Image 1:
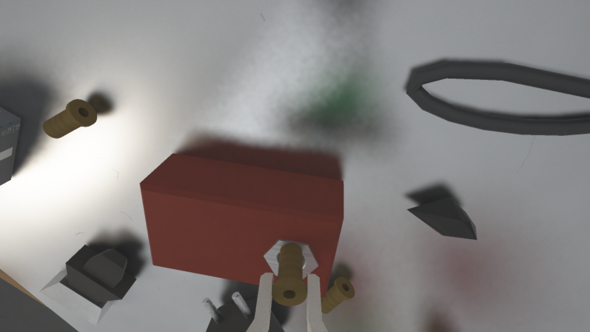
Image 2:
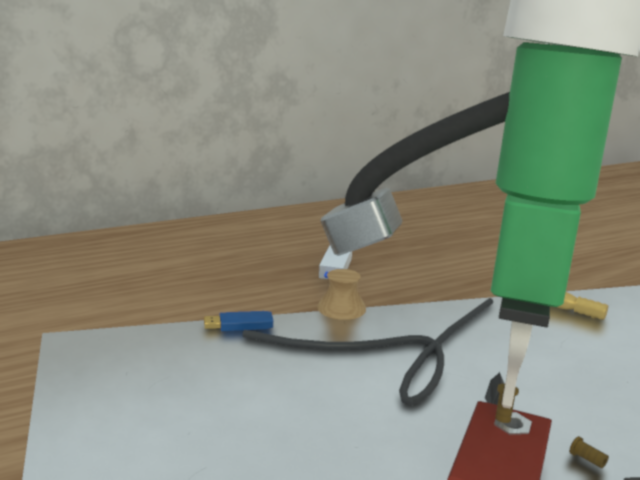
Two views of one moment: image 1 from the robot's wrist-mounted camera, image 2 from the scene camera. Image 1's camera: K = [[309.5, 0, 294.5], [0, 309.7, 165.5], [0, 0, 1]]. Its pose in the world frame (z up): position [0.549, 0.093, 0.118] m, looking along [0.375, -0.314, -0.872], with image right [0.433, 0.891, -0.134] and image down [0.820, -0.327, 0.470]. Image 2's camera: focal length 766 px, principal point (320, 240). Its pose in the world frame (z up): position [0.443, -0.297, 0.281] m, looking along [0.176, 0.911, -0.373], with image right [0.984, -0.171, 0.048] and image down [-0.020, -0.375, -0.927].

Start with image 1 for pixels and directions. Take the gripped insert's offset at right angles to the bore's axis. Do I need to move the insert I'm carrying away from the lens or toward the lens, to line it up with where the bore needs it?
I need to move it away from the lens.
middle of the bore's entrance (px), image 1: (290, 261)
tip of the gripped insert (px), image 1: (291, 251)
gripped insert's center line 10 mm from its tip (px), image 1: (290, 272)
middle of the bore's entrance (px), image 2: (512, 422)
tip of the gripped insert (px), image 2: (503, 419)
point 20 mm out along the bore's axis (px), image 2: (518, 392)
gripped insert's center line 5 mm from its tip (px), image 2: (504, 411)
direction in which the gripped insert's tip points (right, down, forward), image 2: [-0.09, 0.96, 0.27]
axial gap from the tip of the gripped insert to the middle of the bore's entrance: 1 mm
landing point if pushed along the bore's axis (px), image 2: (502, 420)
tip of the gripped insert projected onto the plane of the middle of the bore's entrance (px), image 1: (291, 250)
